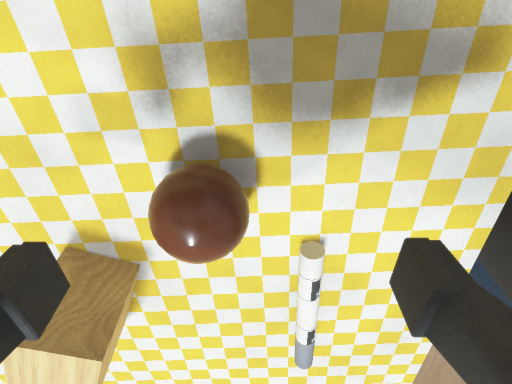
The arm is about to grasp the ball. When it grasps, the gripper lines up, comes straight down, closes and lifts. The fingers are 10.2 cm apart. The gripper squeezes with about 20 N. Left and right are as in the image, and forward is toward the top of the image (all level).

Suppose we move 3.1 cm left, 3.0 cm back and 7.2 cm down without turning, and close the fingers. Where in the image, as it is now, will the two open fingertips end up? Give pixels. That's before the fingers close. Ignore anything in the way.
[89, 200] and [276, 198]

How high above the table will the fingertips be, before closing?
1.3 cm

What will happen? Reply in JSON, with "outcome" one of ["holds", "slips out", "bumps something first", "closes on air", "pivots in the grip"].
{"outcome": "holds"}

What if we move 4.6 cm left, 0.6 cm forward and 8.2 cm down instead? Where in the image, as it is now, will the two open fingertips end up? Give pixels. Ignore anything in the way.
[46, 131] and [248, 129]

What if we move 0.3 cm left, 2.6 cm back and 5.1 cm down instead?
[126, 219] and [337, 217]

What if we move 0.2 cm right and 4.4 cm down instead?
[118, 184] and [363, 180]

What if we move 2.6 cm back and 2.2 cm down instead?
[110, 265] and [359, 263]

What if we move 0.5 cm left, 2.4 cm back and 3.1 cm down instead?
[105, 248] and [343, 245]

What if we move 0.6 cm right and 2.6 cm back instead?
[104, 315] and [393, 312]

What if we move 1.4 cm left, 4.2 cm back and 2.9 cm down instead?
[95, 278] and [318, 276]
